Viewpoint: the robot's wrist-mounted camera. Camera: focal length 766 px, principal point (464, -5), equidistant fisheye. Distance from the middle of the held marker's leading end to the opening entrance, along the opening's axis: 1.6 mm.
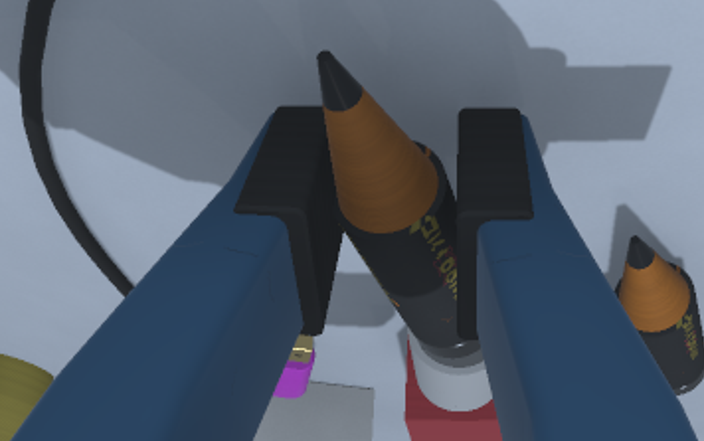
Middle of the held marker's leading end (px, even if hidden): (455, 320)
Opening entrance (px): (459, 327)
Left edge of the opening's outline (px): (415, 327)
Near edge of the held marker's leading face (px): (456, 355)
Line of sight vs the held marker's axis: 23.4°
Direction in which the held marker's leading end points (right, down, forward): [0.17, 0.70, 0.69]
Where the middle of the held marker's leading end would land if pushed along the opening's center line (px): (455, 322)
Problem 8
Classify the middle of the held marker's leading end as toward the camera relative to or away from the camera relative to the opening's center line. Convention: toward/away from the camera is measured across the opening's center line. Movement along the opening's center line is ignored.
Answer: Away
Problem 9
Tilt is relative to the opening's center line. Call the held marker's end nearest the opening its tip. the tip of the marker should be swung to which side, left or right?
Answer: left
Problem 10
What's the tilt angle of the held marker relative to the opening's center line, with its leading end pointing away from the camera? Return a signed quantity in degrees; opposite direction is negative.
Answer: -0.4
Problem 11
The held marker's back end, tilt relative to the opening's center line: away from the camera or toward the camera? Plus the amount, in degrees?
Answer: 0.4° away
